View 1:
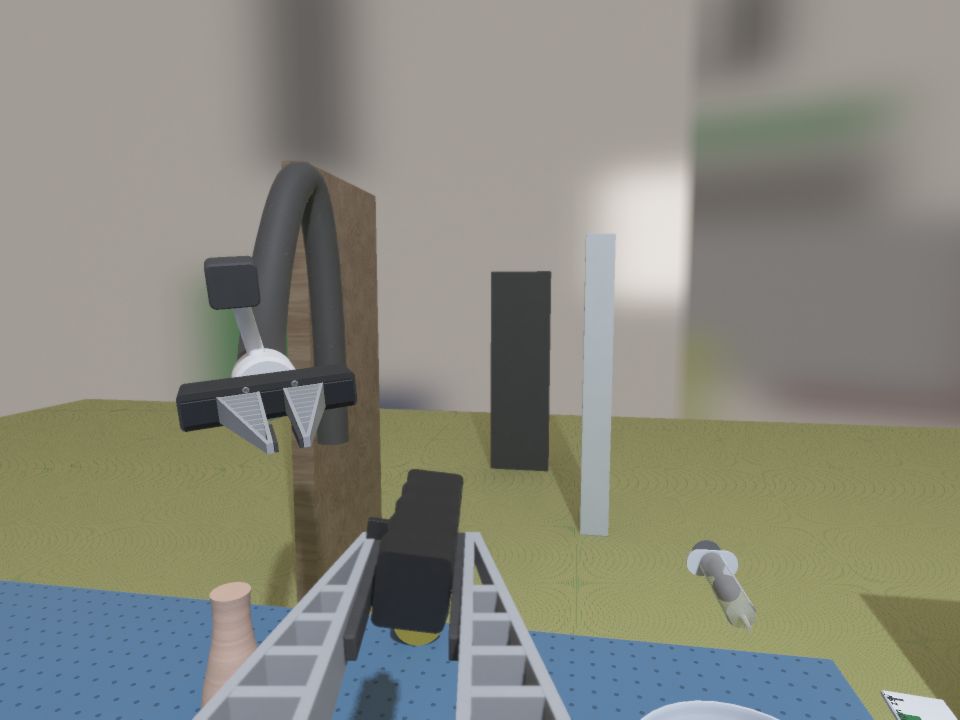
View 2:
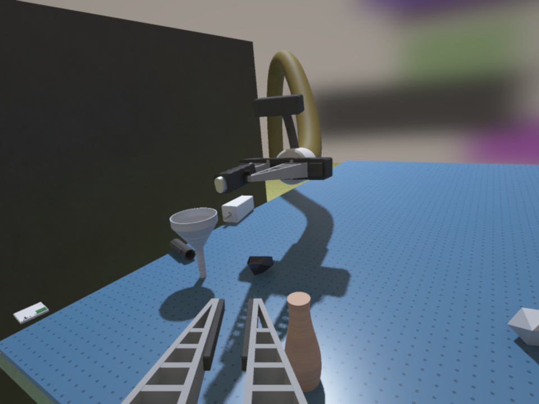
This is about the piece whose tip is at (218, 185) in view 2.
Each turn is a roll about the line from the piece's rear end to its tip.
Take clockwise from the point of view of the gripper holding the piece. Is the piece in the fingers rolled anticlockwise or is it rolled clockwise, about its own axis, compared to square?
clockwise
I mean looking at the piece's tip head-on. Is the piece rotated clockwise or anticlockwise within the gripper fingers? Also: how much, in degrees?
anticlockwise, 7°
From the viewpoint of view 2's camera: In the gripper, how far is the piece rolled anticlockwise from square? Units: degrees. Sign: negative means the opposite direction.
7
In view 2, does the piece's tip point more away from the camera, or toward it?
toward
